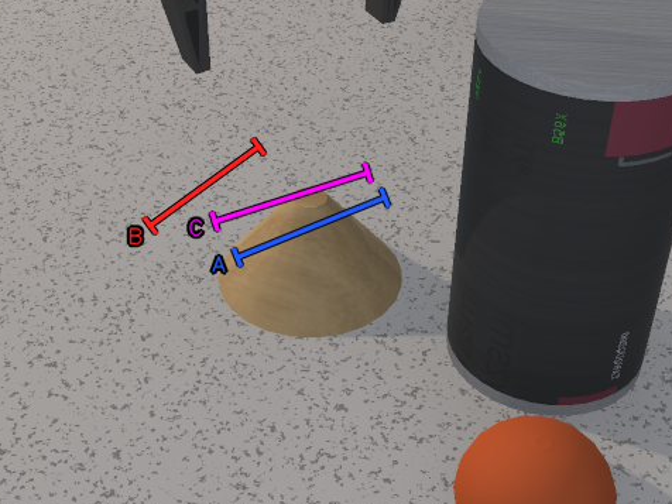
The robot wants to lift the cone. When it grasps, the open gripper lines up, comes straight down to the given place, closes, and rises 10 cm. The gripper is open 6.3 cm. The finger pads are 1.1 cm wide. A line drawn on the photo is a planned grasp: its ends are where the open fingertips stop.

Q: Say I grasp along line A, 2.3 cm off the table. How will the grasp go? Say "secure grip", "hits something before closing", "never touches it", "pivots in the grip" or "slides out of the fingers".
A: slides out of the fingers
